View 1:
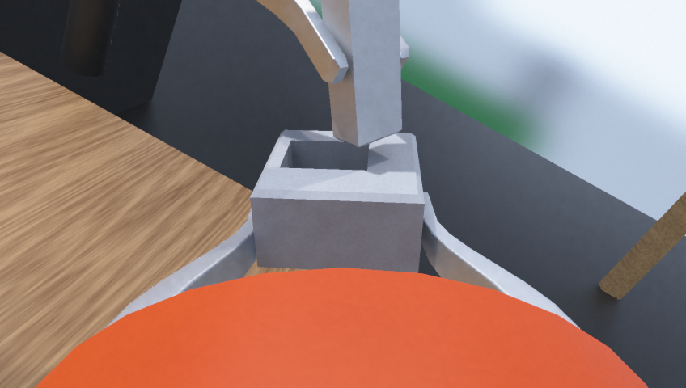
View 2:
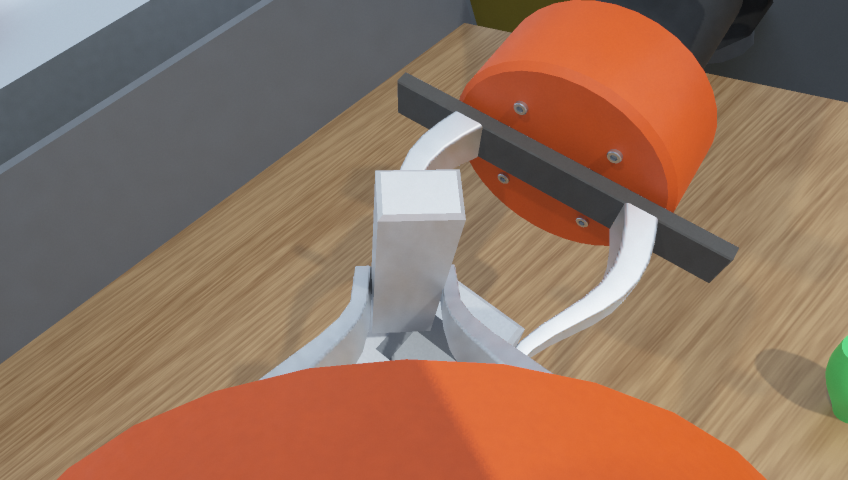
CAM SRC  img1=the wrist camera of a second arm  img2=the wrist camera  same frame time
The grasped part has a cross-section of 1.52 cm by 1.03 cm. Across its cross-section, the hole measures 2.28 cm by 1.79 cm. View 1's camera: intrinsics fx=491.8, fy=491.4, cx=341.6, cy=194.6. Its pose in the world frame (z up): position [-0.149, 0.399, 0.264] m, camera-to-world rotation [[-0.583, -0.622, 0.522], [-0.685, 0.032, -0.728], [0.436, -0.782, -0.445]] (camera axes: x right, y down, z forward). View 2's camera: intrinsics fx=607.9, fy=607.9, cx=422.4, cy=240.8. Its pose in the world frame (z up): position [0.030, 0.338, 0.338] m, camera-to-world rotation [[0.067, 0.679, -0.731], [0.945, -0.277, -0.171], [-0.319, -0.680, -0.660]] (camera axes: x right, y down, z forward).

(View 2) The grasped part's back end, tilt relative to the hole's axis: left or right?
right
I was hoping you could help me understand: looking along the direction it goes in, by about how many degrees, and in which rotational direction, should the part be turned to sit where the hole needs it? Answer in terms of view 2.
43° clockwise
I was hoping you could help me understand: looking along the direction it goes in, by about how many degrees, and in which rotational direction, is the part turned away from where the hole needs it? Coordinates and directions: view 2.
43° counterclockwise
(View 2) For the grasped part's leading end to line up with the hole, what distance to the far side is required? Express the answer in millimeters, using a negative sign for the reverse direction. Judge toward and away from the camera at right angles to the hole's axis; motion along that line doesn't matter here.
-7
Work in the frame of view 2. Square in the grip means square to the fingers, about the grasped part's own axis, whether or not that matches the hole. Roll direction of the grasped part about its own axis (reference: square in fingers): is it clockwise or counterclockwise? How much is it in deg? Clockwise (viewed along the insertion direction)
counterclockwise, 3°
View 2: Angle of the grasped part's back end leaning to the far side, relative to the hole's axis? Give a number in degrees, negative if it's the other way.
-4
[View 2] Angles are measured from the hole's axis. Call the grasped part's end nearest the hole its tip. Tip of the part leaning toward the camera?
No
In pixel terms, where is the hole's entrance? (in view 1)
(326, 154)
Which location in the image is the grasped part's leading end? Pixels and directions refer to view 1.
(367, 136)
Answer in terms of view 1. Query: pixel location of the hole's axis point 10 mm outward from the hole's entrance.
(326, 119)
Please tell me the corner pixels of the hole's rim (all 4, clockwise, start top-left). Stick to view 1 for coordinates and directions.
(291, 140), (369, 142), (367, 170), (279, 167)
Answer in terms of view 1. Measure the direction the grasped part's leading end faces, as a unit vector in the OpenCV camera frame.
[0.08, 0.88, 0.46]
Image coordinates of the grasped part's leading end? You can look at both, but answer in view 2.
(399, 314)
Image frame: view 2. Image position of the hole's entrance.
(430, 350)
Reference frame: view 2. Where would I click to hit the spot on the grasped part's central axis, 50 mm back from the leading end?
(414, 225)
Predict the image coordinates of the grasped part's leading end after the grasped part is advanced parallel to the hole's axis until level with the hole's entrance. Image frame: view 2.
(399, 323)
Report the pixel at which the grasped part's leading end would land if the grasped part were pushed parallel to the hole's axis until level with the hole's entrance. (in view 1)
(367, 156)
